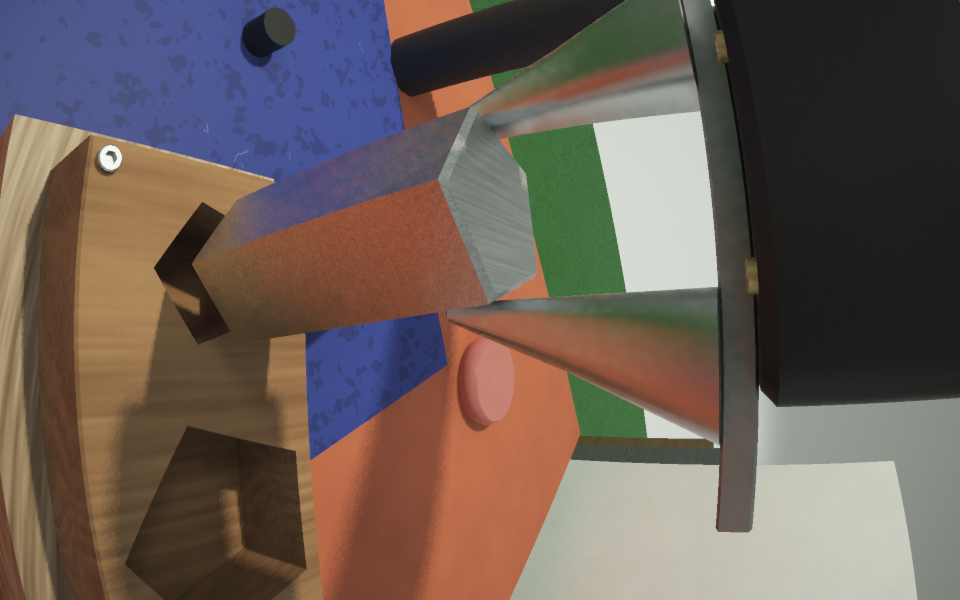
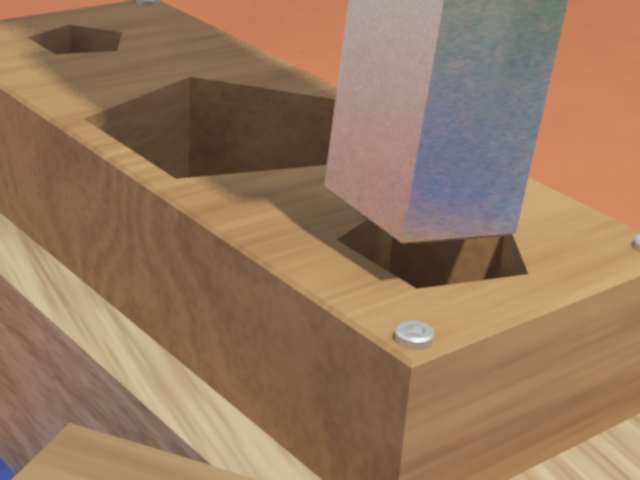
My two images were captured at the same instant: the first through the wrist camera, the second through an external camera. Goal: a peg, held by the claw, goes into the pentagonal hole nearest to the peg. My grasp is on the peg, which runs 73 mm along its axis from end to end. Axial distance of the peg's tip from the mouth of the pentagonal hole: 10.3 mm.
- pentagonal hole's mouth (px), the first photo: (217, 274)
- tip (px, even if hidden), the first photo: (251, 273)
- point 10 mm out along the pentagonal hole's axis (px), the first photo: (238, 270)
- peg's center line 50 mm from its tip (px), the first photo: (401, 230)
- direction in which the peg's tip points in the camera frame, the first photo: [-0.88, 0.13, 0.46]
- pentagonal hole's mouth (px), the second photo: (436, 243)
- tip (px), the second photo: (424, 200)
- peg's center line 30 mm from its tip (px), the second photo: (450, 56)
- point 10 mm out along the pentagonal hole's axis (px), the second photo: (442, 197)
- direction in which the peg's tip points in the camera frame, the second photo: [-0.11, 0.85, 0.51]
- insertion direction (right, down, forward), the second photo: [-0.06, 0.89, 0.45]
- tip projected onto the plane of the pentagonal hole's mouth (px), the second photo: (419, 247)
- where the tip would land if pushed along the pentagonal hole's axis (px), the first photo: (229, 276)
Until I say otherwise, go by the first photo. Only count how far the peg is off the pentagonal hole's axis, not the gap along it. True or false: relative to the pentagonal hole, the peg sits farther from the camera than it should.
True
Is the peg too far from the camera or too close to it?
Too far from the camera, by 4 mm.
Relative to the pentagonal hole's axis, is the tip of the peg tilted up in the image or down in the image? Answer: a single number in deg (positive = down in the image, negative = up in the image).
5
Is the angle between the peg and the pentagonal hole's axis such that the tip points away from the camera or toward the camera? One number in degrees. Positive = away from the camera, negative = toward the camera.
-1
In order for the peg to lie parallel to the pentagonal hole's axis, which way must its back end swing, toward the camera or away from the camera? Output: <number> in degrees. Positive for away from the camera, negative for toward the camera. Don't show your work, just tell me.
-1
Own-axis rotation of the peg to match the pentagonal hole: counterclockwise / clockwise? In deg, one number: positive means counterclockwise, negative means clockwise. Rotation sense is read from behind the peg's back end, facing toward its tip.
1
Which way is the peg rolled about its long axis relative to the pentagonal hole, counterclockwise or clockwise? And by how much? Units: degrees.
clockwise, 1°
